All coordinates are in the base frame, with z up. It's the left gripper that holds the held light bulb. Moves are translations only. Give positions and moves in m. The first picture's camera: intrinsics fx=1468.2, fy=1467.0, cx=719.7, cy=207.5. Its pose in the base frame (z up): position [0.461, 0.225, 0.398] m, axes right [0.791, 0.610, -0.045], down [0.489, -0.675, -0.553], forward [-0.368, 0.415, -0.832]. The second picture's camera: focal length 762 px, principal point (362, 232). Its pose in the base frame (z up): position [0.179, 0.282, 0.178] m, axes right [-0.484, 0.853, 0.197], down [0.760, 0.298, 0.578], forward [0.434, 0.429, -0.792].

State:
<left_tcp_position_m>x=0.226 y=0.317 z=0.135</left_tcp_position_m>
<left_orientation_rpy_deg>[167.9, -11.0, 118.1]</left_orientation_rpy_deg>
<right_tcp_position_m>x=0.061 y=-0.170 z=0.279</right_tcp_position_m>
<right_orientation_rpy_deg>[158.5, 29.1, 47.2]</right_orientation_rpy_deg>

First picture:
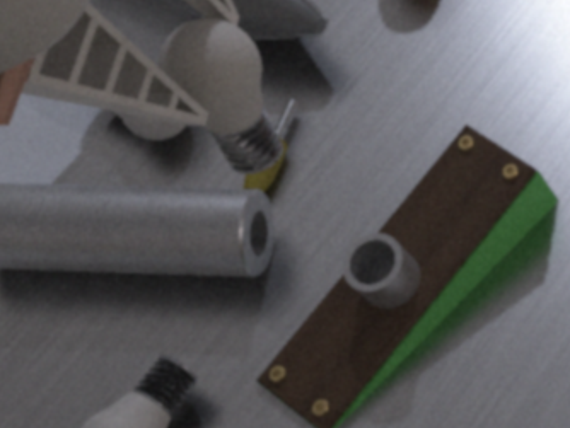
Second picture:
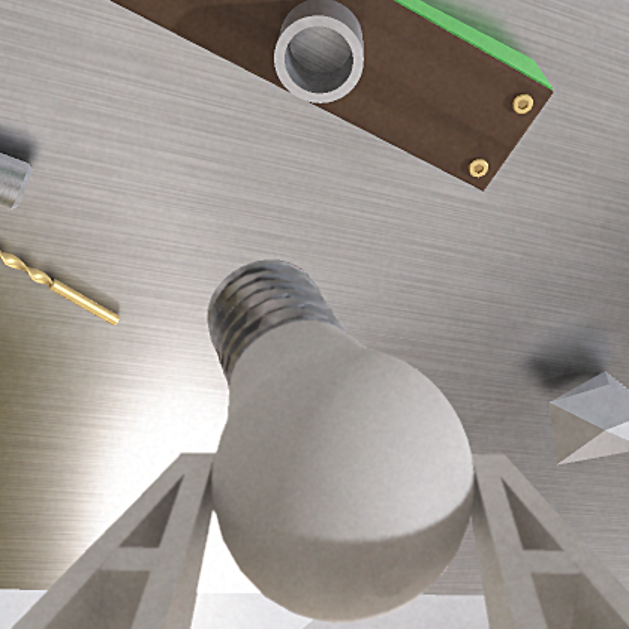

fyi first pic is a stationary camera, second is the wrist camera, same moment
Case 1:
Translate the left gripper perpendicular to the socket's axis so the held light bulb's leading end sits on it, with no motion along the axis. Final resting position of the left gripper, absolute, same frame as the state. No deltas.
x=0.220 y=0.318 z=0.135
